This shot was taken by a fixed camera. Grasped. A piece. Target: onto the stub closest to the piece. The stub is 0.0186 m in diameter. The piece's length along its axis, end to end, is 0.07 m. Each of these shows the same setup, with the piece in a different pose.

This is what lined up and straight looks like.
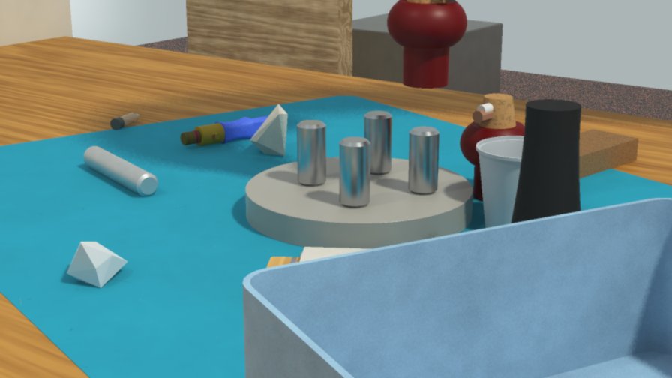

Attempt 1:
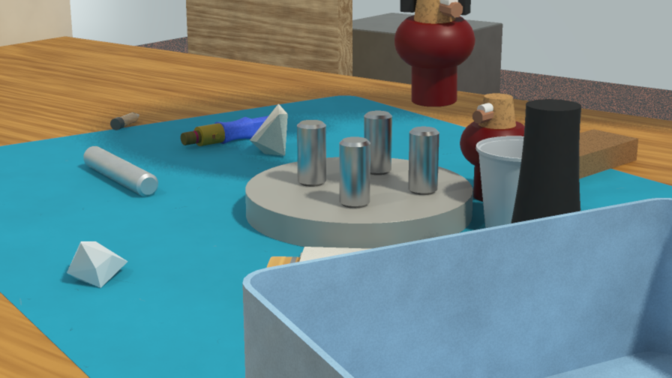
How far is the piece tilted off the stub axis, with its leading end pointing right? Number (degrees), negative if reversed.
1

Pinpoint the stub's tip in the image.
(424, 129)

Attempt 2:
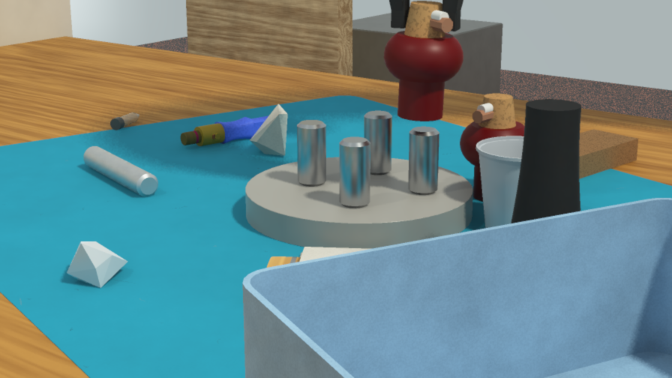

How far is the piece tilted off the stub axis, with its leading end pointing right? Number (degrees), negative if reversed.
-2

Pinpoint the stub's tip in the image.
(424, 129)

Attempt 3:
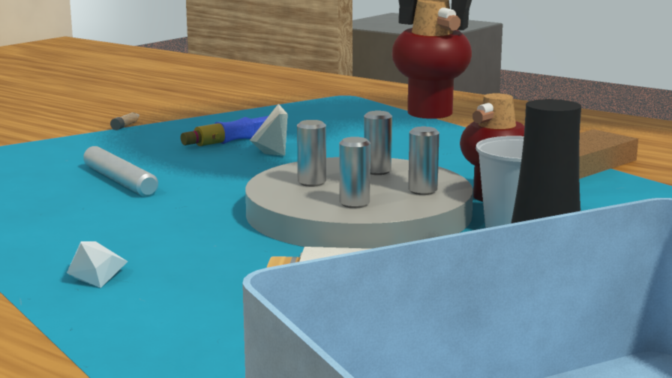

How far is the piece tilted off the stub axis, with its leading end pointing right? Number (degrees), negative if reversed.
0

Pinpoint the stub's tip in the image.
(424, 129)

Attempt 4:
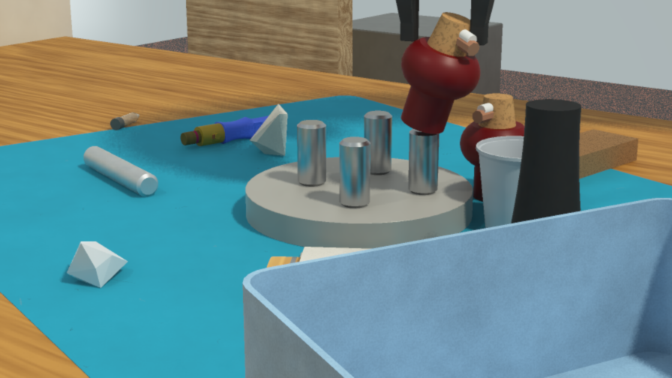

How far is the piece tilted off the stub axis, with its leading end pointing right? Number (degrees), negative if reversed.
-16

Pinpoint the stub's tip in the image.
(424, 129)

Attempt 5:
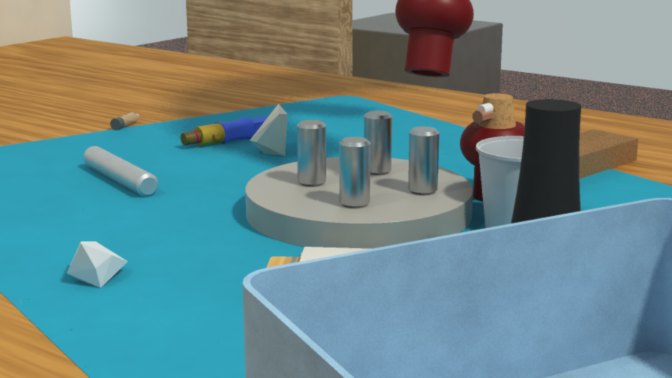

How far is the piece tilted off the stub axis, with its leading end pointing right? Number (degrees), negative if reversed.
-6

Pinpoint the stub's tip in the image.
(424, 129)

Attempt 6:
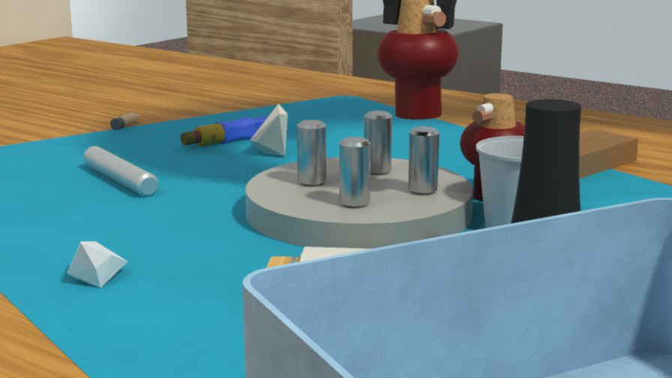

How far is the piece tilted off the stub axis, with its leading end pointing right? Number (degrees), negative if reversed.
2

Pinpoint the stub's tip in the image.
(424, 129)

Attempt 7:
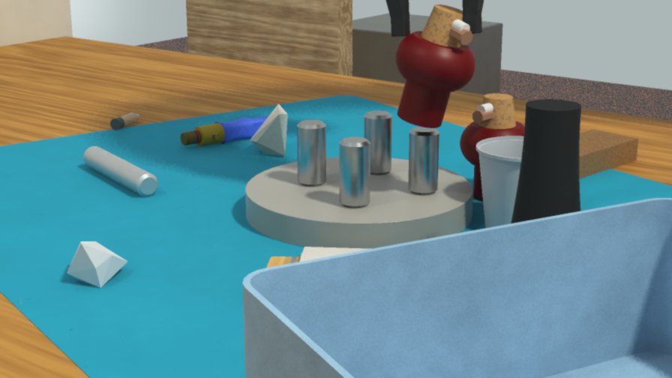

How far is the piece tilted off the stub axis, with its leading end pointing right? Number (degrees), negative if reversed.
-14

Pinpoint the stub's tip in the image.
(424, 129)
